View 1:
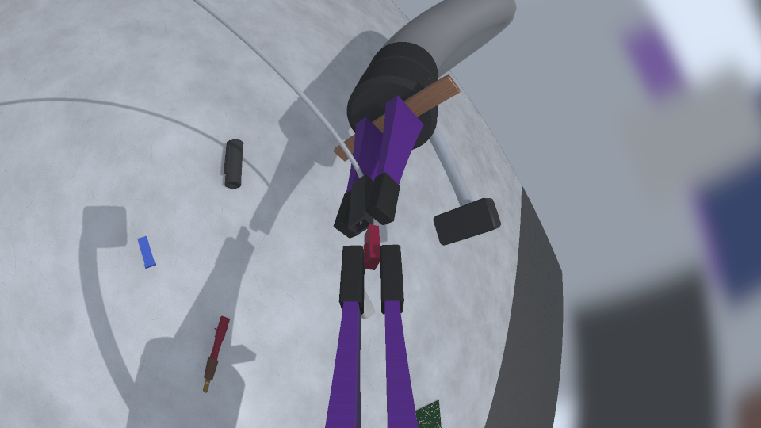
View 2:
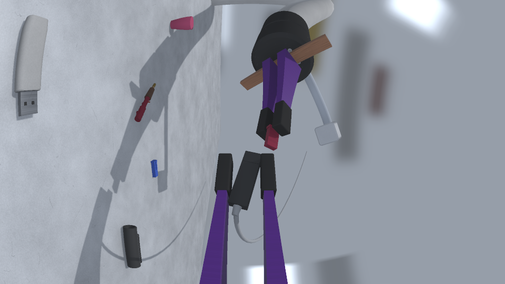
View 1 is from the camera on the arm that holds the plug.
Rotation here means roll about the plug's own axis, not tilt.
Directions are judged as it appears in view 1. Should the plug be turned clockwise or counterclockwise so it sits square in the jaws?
Counterclockwise
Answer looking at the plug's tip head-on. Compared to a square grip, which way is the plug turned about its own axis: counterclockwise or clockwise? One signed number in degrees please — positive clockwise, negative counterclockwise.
-18
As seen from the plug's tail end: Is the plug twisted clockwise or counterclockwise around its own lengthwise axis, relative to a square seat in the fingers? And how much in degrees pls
Clockwise, 18°
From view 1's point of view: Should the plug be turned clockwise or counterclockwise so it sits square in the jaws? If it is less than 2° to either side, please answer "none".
Counterclockwise
